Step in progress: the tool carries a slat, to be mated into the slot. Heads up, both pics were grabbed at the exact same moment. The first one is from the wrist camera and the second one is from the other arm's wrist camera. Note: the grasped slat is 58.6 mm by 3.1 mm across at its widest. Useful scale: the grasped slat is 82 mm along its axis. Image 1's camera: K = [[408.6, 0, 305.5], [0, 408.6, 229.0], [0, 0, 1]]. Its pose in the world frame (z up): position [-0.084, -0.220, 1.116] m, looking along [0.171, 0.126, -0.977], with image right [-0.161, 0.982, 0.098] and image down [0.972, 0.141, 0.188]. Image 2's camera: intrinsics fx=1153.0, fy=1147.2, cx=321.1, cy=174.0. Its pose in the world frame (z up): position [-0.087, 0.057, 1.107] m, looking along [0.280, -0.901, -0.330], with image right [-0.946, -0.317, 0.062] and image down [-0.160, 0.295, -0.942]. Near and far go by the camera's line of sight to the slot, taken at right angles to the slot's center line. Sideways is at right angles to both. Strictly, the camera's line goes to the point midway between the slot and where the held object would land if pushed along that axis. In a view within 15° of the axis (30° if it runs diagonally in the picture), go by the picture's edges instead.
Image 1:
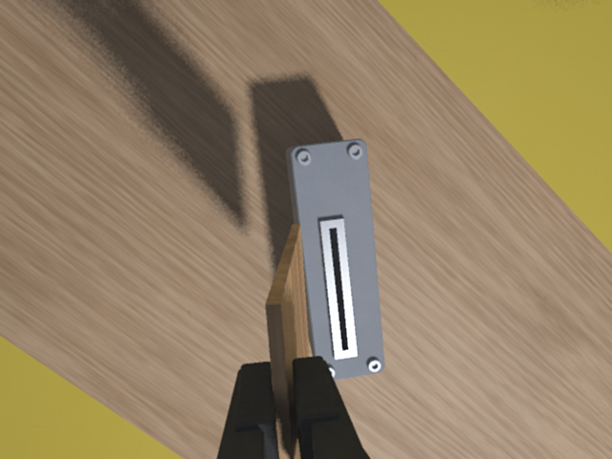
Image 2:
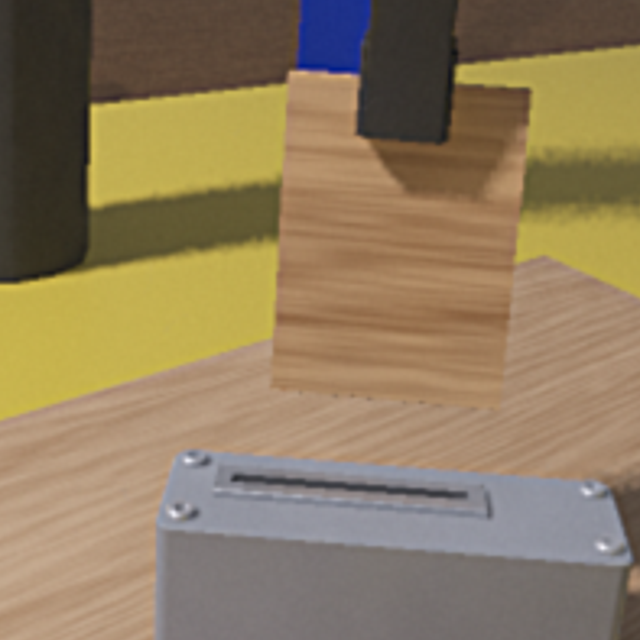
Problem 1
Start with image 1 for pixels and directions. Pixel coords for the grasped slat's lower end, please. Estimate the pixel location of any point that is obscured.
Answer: [301, 293]
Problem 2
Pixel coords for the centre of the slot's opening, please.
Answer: [339, 291]
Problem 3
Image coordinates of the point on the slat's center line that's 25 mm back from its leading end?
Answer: [298, 319]
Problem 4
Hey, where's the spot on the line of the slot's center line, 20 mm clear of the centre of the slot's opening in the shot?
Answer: [348, 307]
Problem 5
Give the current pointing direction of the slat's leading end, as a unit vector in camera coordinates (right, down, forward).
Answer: [0.04, -0.21, 0.98]
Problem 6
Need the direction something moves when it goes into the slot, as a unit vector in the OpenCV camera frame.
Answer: [-0.10, -0.19, 0.98]
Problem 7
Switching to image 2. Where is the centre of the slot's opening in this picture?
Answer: [350, 486]
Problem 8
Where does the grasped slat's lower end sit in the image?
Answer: [384, 397]
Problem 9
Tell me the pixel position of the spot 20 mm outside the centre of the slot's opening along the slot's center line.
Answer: [356, 416]
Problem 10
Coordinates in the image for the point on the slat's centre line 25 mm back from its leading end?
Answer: [391, 305]
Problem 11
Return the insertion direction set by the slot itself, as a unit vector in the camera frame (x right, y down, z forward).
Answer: [-0.06, 0.94, 0.33]
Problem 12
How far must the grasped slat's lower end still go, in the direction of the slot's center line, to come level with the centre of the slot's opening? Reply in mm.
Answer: 15.3 mm
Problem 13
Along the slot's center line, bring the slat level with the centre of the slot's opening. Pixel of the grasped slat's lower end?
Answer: [379, 449]
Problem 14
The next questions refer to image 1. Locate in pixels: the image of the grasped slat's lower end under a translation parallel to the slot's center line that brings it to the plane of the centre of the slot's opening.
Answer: [298, 281]
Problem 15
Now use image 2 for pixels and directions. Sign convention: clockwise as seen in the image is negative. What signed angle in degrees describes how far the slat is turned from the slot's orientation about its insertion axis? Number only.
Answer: -3
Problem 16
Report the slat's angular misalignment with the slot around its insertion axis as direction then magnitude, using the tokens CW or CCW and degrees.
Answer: CW 3
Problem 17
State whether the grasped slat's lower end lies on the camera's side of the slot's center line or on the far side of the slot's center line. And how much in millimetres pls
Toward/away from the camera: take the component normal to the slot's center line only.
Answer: far side, 18.1 mm
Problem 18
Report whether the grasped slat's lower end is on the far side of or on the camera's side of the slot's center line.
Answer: far side
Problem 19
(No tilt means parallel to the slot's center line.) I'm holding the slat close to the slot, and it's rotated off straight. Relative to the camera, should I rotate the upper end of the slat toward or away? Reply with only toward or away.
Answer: toward
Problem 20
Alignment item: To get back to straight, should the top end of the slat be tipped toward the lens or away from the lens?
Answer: The top end should be tipped 8° toward the lens.
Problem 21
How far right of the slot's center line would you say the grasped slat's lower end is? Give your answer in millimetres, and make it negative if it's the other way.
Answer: 6.4
